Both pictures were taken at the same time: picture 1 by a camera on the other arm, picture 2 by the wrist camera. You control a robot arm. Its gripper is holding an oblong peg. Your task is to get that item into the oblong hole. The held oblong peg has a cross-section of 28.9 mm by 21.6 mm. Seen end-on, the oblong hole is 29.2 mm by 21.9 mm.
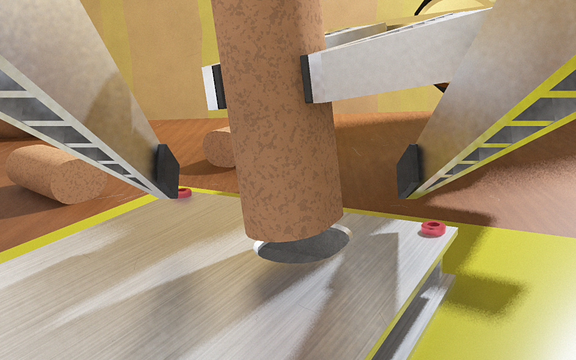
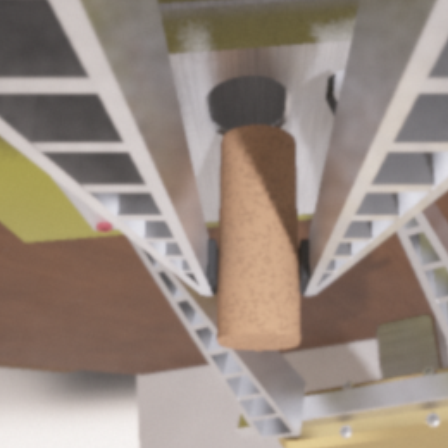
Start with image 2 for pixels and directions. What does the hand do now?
Swing the oblong peg's back end 5° right, pivoting on its tip. Move the oblong peg 2 mm left and 8 mm to the near side. Then slide it straight in.
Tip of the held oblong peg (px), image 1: (295, 221)
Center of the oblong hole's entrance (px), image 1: (303, 240)
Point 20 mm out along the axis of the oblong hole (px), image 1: (301, 169)
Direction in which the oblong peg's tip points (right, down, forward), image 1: [0.12, 0.96, 0.23]
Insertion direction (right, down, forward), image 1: [0.04, 0.96, 0.27]
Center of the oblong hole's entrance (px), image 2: (247, 110)
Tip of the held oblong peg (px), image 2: (258, 151)
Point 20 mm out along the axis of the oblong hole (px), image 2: (253, 174)
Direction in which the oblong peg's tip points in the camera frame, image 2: [0.00, -0.96, 0.27]
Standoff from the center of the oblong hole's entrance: 8 mm
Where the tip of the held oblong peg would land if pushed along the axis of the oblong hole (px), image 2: (255, 125)
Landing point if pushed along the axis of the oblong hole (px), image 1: (296, 252)
